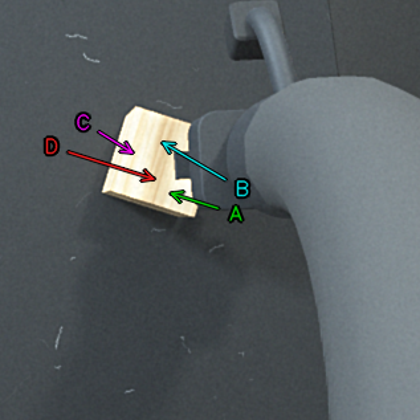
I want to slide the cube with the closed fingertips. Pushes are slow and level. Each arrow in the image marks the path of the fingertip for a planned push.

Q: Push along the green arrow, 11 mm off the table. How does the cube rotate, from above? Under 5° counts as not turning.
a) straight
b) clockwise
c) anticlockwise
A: b
